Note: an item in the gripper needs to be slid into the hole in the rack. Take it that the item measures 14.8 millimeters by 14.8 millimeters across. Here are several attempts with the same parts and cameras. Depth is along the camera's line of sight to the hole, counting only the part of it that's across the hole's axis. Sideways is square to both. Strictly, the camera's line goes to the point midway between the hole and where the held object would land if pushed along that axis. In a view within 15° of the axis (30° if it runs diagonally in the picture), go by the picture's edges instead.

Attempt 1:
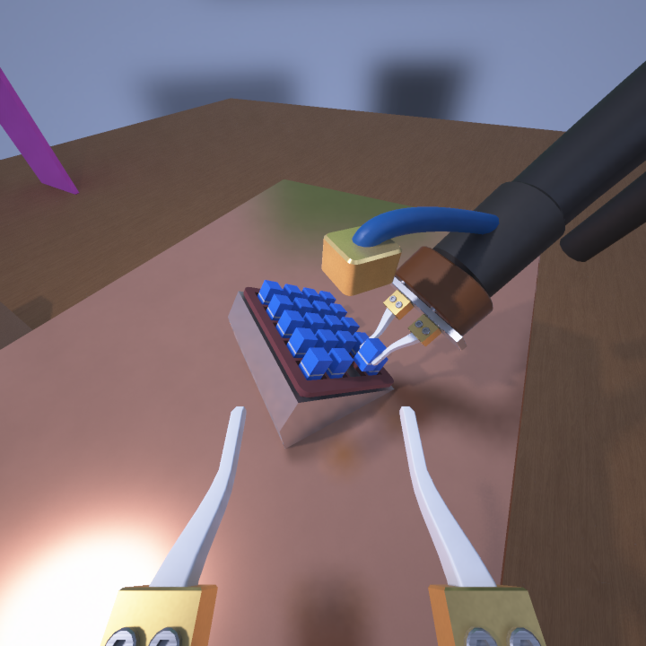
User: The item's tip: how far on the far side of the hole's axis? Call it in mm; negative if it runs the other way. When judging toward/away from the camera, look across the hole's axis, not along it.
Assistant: -4
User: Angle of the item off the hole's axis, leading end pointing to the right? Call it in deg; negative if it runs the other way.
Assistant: 0
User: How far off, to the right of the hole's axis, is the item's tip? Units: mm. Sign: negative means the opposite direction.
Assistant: 6

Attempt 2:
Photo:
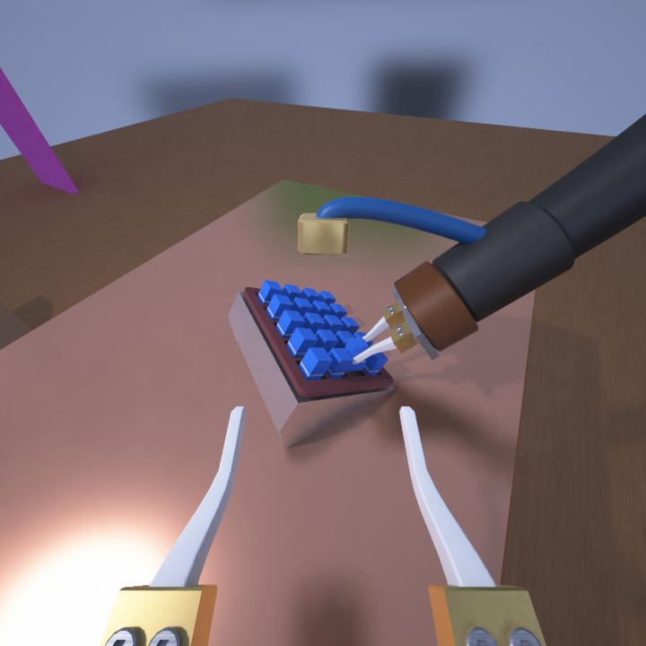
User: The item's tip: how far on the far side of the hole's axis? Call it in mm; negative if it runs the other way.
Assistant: -3
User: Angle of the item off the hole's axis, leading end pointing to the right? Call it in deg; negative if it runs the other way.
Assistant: 19
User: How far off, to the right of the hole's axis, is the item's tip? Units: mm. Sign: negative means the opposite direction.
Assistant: -1

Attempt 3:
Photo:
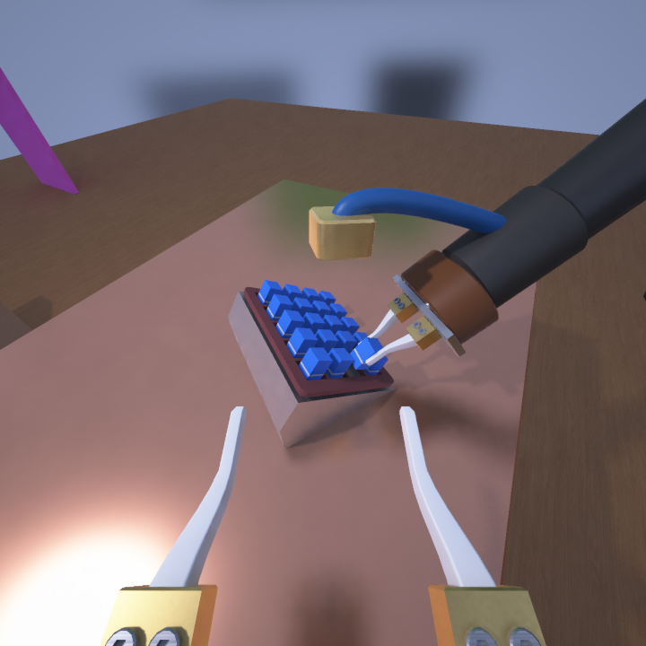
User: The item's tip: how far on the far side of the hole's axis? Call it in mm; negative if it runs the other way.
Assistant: -10
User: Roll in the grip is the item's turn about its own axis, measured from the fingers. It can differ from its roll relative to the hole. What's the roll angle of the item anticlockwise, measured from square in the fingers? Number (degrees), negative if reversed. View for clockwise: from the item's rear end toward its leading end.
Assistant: 18
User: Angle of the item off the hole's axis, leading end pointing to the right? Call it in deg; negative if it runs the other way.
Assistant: -9

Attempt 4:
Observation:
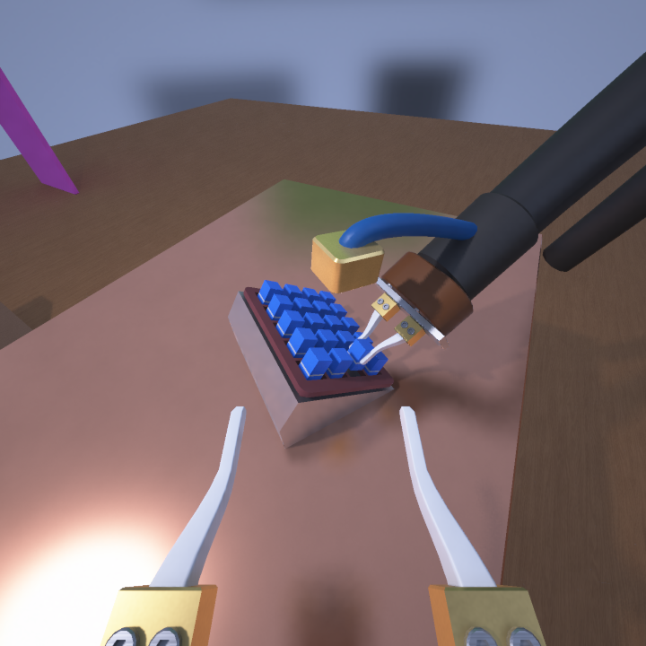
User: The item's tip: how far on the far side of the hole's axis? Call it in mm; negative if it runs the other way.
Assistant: 1
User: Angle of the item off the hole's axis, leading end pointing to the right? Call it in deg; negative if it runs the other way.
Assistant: 0
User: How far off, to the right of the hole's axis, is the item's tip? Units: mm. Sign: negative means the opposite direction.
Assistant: -2

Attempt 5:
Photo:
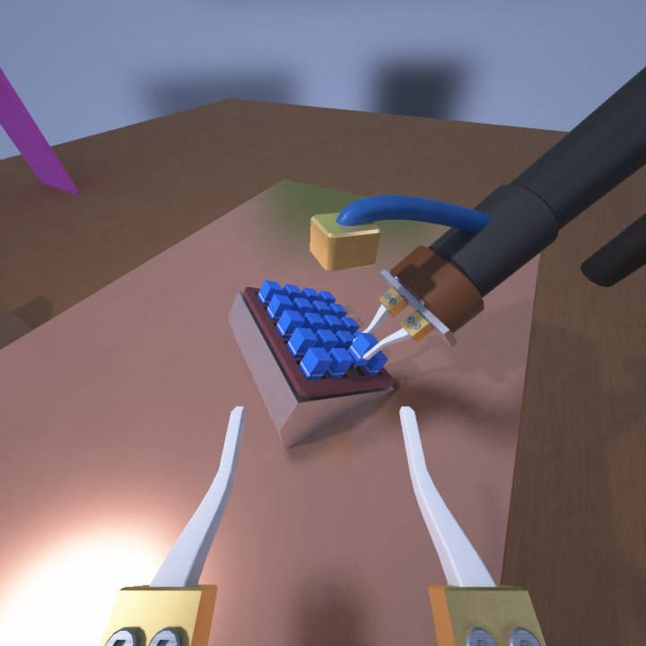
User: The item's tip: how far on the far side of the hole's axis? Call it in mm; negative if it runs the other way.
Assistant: -3
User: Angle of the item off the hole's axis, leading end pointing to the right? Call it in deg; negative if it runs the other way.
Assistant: 0
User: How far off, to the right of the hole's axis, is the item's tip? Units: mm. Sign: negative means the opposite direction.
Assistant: -2

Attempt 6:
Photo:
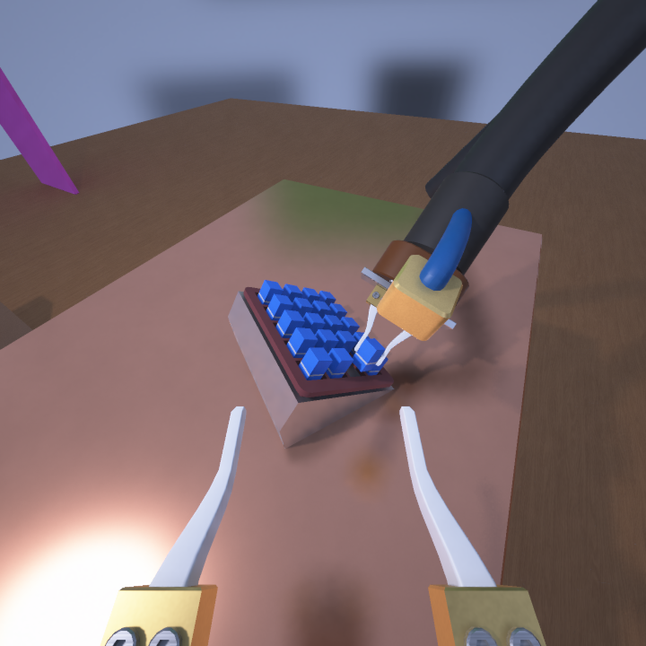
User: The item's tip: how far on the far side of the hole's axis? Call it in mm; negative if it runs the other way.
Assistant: -2
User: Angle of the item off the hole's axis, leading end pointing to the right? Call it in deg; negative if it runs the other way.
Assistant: 1
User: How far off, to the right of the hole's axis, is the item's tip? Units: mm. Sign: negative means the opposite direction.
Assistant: 5

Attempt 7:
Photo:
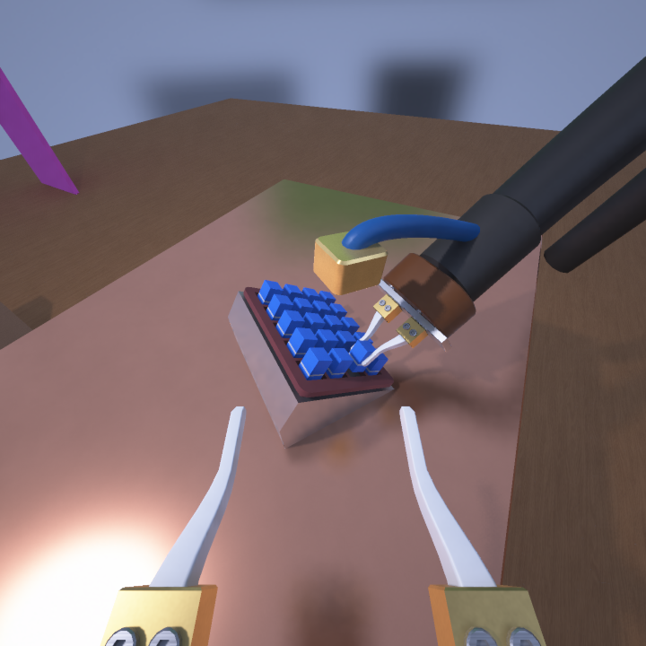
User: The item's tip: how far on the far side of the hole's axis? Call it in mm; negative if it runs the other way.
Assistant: 0
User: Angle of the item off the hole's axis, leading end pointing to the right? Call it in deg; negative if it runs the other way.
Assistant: 0
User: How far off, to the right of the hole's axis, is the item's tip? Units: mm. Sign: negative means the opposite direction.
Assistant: 0
